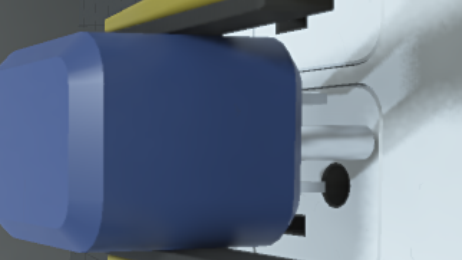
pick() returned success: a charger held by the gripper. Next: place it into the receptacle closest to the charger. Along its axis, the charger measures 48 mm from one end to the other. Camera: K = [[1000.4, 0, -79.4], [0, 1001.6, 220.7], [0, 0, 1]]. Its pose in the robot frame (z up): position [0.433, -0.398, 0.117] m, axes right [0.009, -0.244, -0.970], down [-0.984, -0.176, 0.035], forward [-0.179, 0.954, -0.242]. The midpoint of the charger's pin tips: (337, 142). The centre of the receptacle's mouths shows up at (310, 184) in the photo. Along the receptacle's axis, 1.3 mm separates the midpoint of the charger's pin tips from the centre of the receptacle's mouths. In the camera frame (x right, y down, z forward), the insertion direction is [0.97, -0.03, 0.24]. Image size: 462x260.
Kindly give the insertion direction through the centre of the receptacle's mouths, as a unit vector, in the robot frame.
[0.00, 0.00, -1.00]
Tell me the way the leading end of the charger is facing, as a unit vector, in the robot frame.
[-0.01, 0.01, -1.00]
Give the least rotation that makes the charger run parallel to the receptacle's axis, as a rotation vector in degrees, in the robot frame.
[-1, -1, 0]
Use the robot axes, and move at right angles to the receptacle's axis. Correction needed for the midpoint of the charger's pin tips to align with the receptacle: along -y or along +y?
+y
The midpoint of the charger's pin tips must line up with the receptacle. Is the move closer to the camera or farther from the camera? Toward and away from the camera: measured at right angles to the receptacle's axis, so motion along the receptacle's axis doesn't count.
farther
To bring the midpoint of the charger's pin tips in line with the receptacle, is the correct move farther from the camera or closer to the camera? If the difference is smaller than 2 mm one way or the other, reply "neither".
farther
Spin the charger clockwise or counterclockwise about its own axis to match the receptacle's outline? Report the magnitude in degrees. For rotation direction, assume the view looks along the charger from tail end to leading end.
0 deg
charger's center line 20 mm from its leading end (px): (212, 143)
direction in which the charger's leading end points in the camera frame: [0.97, -0.02, 0.25]
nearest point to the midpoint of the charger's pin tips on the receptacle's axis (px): (302, 184)
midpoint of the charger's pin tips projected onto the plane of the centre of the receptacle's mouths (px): (345, 142)
